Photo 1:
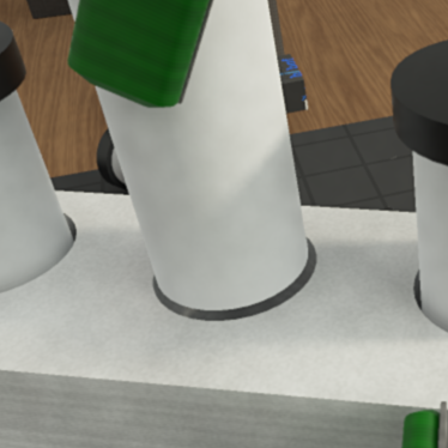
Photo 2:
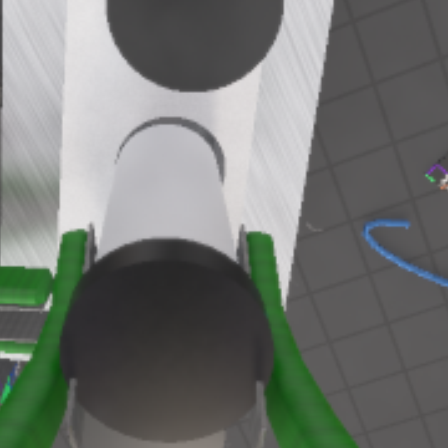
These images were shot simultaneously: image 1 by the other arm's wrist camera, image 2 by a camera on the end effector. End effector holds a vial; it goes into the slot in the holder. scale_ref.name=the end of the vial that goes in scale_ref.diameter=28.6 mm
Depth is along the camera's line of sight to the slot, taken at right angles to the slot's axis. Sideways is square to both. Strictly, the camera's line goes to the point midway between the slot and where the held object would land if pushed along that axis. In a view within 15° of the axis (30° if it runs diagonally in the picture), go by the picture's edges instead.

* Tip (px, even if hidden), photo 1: (234, 264)
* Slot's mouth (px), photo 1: (236, 266)
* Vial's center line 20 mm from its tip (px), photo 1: (213, 177)
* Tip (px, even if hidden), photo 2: (166, 171)
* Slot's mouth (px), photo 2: (170, 169)
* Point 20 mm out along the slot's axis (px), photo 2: (170, 199)
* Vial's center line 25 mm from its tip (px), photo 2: (166, 211)
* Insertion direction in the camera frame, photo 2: [0.03, -0.27, 0.96]
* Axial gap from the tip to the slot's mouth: 1.3 mm
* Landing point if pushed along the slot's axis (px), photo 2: (166, 169)
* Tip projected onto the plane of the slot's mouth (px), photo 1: (235, 269)

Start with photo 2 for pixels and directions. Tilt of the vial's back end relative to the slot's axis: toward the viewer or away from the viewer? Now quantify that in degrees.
0°

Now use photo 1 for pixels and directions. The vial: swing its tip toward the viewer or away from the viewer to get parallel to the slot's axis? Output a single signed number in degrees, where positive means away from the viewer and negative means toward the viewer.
0

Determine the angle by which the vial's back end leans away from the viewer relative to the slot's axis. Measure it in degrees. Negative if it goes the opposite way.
0
